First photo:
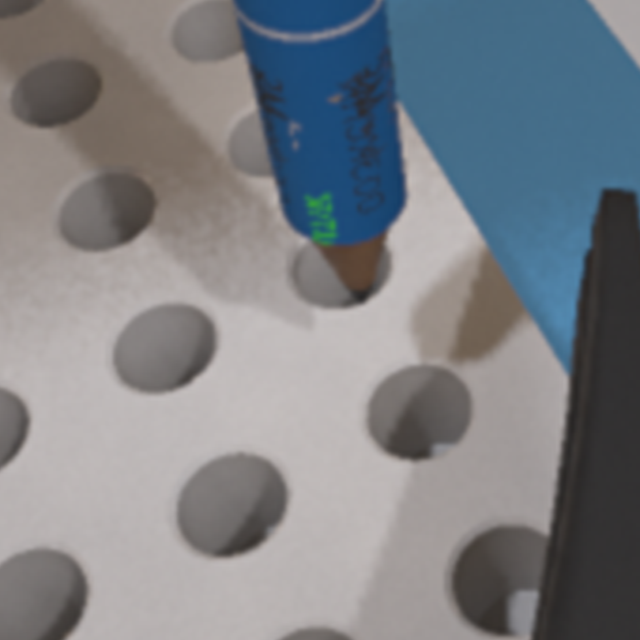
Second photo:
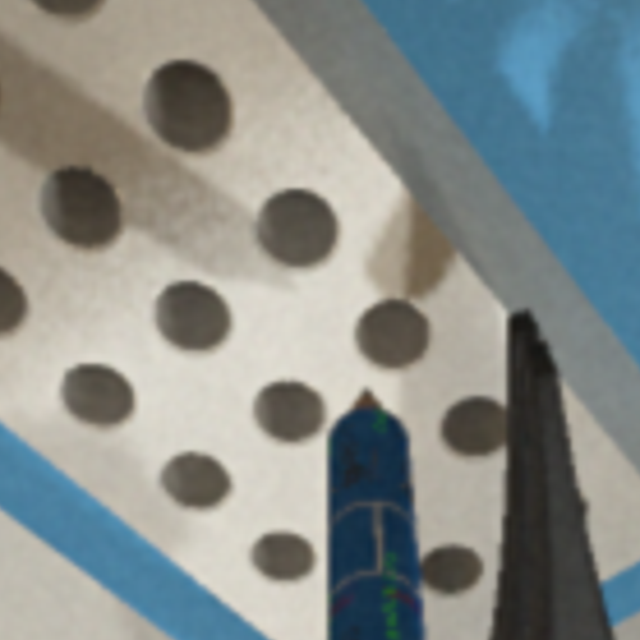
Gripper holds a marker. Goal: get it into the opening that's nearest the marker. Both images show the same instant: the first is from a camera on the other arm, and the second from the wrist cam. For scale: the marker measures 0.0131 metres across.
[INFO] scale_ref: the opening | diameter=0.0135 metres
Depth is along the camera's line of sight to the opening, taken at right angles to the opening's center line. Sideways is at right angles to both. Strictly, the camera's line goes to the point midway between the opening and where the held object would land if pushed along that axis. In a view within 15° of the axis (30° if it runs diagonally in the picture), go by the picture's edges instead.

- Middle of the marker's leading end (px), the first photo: [362, 300]
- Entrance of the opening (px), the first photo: [418, 408]
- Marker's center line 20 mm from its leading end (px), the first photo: [341, 179]
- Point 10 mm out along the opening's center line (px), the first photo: [406, 370]
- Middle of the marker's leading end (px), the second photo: [366, 391]
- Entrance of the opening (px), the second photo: [393, 337]
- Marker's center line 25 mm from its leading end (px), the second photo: [369, 470]
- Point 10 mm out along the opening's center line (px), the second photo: [393, 370]
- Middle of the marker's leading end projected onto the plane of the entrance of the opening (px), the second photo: [367, 322]
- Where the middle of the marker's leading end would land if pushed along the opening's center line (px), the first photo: [390, 382]

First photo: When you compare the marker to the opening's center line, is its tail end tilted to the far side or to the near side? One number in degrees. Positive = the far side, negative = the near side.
5

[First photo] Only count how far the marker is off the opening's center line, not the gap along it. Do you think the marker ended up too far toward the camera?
No

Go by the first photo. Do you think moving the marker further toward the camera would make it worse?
No

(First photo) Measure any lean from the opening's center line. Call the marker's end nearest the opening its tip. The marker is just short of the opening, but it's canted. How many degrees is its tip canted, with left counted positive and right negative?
+5°

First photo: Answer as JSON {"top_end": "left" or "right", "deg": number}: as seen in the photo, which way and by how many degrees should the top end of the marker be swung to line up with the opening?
{"top_end": "left", "deg": 5}

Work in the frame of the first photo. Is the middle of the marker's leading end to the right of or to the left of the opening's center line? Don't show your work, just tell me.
Left

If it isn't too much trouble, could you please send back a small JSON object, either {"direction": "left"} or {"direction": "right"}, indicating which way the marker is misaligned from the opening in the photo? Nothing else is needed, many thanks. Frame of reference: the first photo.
{"direction": "left"}

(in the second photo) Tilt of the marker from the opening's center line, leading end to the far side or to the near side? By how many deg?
7° to the far side

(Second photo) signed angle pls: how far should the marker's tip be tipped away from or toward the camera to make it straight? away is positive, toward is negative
-7°
